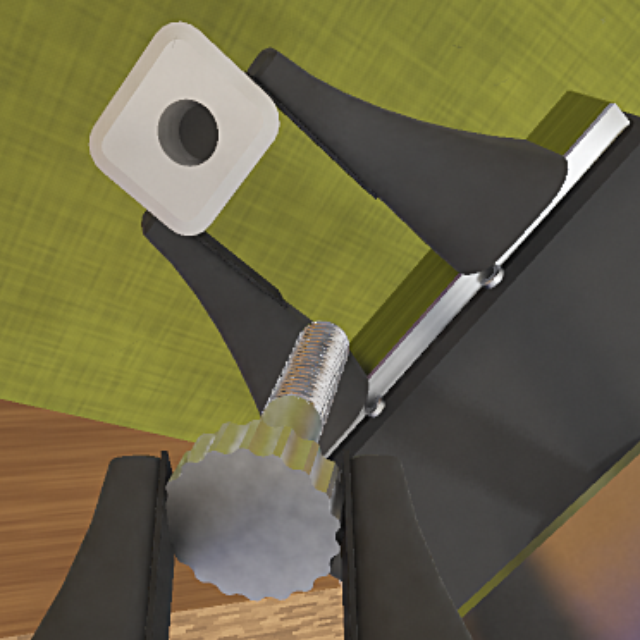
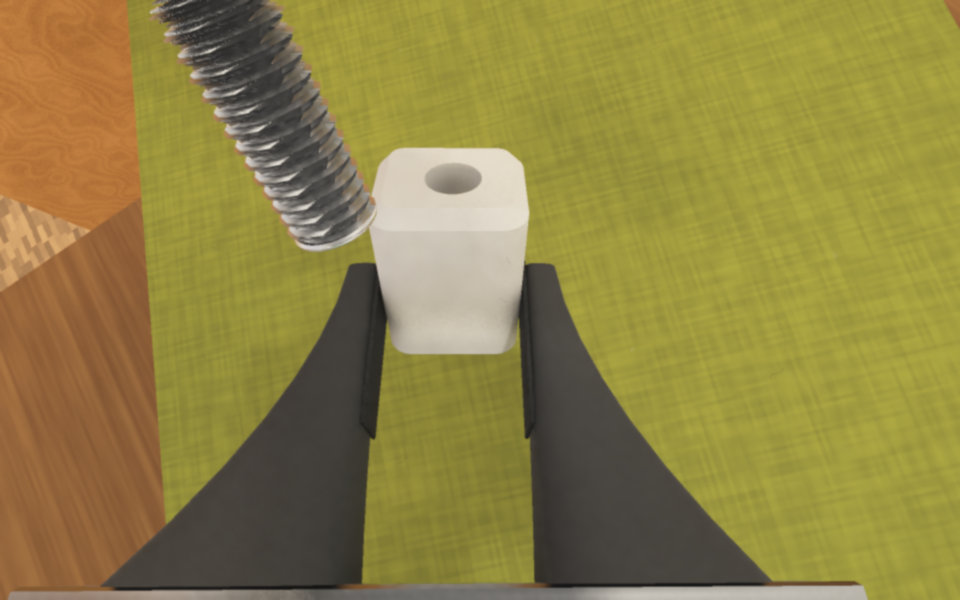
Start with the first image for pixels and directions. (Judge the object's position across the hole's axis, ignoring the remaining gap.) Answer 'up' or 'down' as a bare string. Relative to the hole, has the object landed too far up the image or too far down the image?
down
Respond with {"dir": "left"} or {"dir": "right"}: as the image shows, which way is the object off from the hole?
{"dir": "right"}
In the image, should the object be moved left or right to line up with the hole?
Left
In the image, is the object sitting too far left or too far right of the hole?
Right
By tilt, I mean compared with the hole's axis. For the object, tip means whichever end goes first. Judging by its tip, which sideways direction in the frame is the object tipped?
Right
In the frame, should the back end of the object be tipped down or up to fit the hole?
up
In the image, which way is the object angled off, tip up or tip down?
Tip up
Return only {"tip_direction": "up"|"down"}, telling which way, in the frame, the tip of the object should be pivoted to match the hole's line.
{"tip_direction": "down"}
